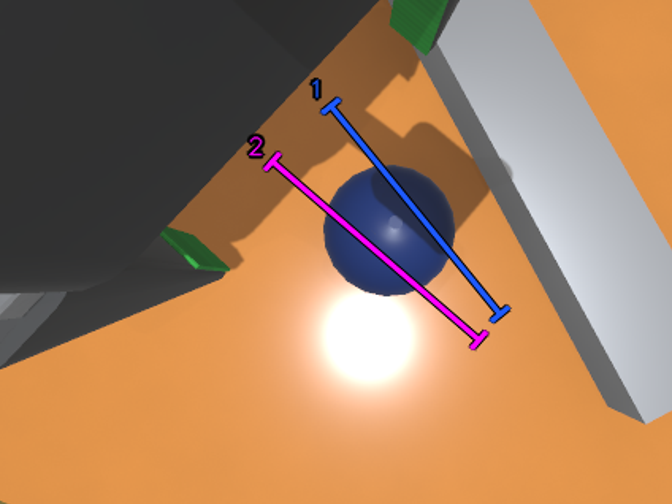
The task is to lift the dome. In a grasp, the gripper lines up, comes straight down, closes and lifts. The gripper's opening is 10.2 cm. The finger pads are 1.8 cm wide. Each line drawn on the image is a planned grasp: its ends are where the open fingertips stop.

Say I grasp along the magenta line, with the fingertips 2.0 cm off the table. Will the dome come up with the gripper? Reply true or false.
false
